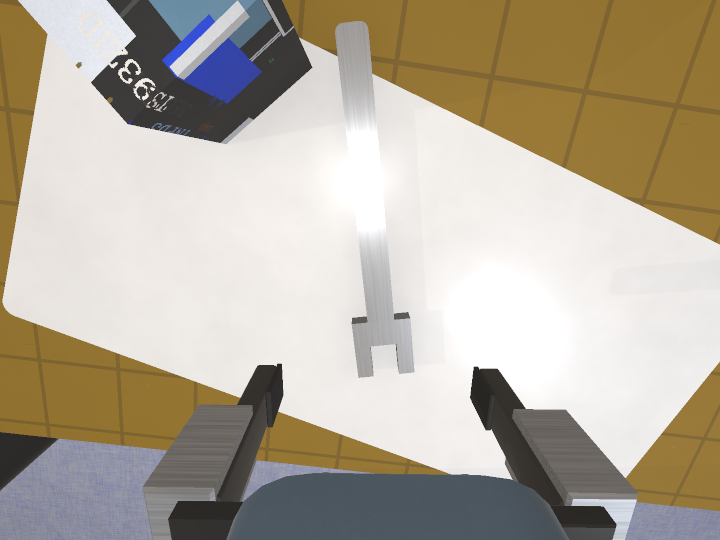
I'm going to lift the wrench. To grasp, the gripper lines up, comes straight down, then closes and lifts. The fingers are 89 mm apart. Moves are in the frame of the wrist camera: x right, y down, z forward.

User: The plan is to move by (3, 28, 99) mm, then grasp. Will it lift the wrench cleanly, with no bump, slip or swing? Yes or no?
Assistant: No

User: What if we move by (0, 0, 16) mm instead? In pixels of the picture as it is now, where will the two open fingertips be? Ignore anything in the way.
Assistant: (289, 369) and (461, 372)

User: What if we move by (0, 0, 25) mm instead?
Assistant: (293, 364) and (456, 367)

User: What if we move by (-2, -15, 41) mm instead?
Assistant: (294, 332) and (445, 335)

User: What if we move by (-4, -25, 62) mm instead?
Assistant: (297, 310) and (434, 312)

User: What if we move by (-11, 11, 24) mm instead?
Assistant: (271, 385) and (436, 388)

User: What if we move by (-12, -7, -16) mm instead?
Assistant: (246, 375) and (455, 378)

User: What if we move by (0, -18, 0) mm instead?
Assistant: (282, 341) and (471, 344)

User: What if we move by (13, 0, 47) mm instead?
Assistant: (321, 355) and (468, 357)
